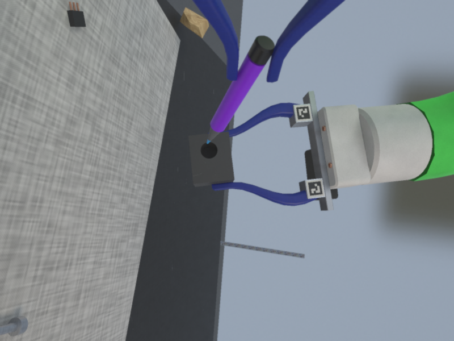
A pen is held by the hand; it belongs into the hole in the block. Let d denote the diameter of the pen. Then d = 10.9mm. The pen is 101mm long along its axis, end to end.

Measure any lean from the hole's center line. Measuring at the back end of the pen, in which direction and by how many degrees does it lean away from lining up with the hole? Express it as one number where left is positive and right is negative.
-17°

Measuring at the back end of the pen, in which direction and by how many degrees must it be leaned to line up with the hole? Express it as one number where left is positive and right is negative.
+17°

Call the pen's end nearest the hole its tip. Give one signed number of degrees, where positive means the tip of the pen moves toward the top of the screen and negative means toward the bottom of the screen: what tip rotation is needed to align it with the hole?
16
